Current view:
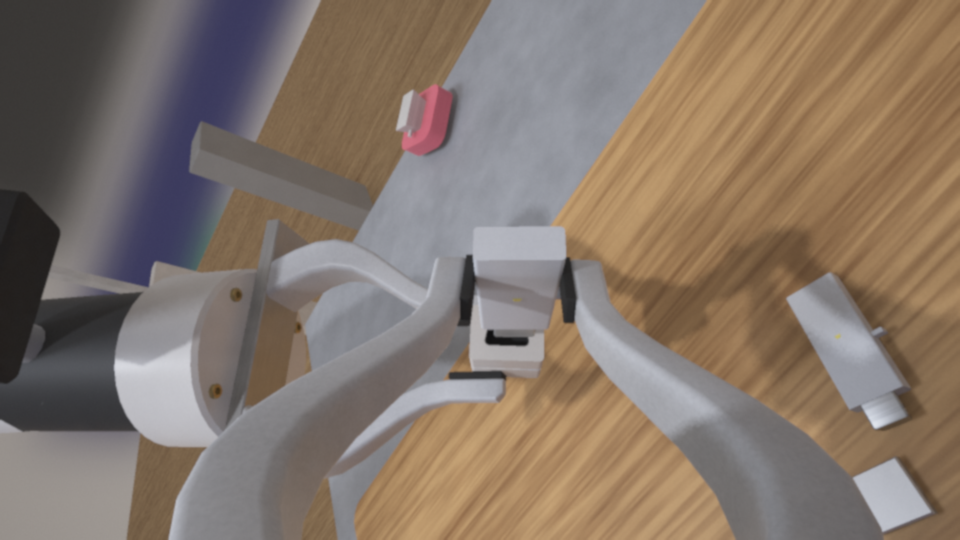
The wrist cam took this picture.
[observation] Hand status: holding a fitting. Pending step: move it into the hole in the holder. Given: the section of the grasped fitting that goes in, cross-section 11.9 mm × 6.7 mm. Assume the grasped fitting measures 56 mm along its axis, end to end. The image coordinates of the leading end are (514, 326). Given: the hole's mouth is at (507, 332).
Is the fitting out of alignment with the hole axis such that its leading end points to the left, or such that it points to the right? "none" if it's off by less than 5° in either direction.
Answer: none
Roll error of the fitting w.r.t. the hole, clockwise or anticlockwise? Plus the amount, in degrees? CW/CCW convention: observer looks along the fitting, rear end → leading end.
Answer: Anticlockwise, 2°
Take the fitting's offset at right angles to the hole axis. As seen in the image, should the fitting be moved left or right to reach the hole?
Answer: Left
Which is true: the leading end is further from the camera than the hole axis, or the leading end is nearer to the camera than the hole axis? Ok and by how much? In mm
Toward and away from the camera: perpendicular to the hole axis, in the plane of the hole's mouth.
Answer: Further, 0.2 mm
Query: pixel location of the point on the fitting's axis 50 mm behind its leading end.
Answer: (518, 256)
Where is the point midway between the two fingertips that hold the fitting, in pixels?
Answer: (517, 266)
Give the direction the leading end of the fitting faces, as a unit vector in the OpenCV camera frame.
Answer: [0.04, 0.39, 0.92]
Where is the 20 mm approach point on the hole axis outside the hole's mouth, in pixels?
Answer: (507, 311)
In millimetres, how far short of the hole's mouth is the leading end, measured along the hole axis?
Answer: 6.3 mm
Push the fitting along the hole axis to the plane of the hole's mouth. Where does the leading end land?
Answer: (514, 332)
